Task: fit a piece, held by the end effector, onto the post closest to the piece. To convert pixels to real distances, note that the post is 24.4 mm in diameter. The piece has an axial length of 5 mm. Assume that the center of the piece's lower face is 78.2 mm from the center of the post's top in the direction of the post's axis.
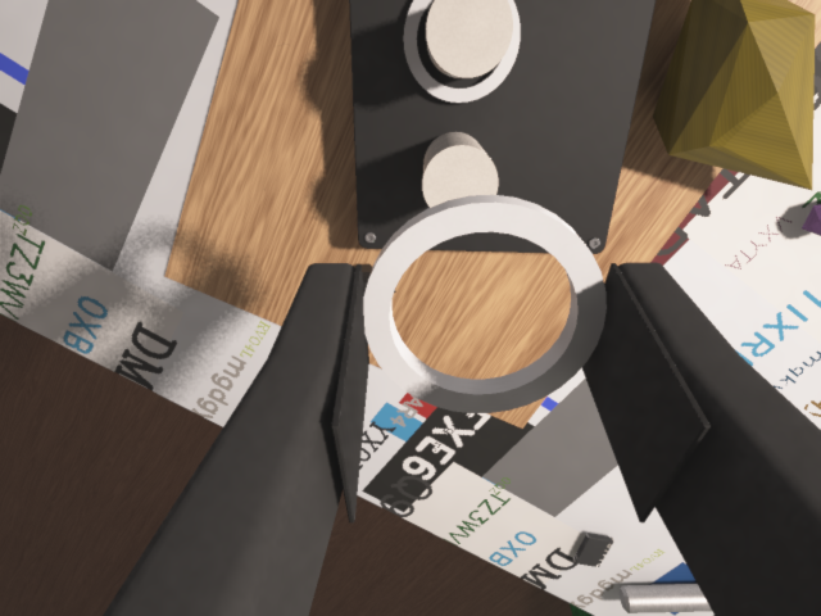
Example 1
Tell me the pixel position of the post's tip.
(460, 184)
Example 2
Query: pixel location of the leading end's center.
(479, 307)
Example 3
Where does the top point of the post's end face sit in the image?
(462, 145)
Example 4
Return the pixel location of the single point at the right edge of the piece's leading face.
(595, 310)
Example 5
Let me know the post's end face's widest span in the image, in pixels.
78 px
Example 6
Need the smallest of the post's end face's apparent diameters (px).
74 px
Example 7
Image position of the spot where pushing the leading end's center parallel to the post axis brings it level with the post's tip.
(456, 202)
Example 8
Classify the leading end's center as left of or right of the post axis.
left
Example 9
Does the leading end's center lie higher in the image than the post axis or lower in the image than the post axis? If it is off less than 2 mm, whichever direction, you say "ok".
lower
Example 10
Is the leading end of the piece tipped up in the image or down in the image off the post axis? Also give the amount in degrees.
up, 2°
